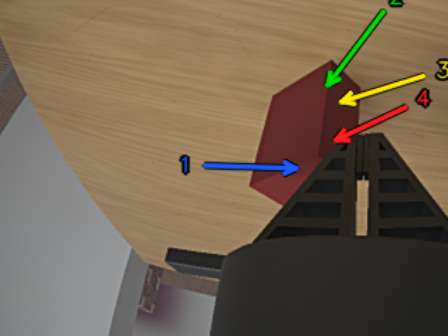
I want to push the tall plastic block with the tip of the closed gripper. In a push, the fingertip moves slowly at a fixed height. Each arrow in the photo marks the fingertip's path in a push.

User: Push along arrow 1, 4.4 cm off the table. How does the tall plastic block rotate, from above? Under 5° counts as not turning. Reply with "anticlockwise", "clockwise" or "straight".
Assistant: anticlockwise
